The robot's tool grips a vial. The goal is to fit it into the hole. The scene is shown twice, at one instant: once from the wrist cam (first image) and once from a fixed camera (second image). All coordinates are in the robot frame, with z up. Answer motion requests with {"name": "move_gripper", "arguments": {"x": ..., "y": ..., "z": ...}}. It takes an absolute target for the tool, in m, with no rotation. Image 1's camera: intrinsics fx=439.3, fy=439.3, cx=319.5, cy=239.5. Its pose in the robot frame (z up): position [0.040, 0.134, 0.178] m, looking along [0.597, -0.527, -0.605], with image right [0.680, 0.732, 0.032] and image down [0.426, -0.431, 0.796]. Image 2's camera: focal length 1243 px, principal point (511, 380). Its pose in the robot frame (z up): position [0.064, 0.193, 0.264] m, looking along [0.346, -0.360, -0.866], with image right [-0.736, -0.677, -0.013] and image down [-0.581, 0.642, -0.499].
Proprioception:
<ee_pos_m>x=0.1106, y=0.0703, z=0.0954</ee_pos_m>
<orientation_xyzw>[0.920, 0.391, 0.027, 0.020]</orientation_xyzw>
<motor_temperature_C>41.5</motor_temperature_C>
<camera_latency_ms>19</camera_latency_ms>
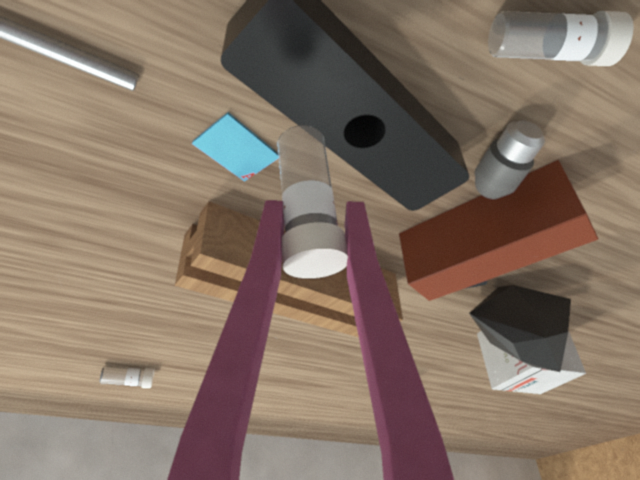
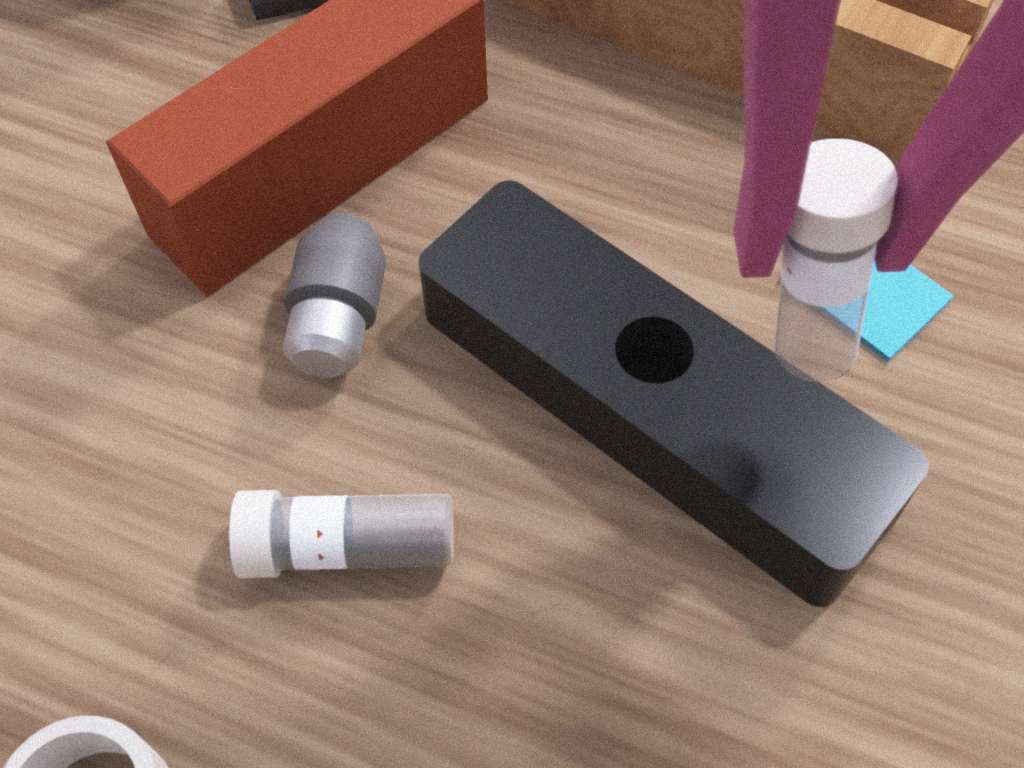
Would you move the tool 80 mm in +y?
{"name": "move_gripper", "arguments": {"x": 0.1106, "y": 0.1503, "z": 0.0954}}
